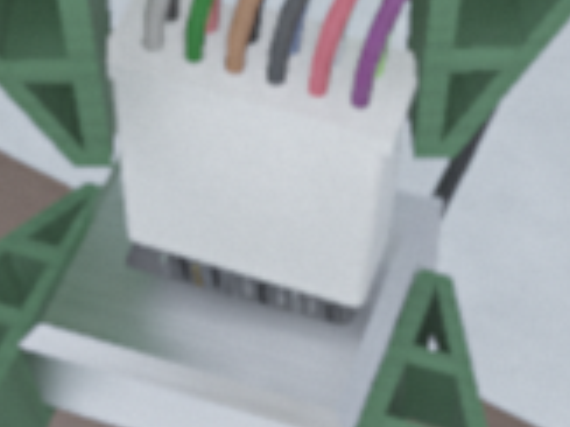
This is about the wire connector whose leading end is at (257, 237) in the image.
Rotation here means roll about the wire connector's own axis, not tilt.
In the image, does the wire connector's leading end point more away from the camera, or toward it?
Away
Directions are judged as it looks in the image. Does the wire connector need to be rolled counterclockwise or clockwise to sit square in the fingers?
Counterclockwise
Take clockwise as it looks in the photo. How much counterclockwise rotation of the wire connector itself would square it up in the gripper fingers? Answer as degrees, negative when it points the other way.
20
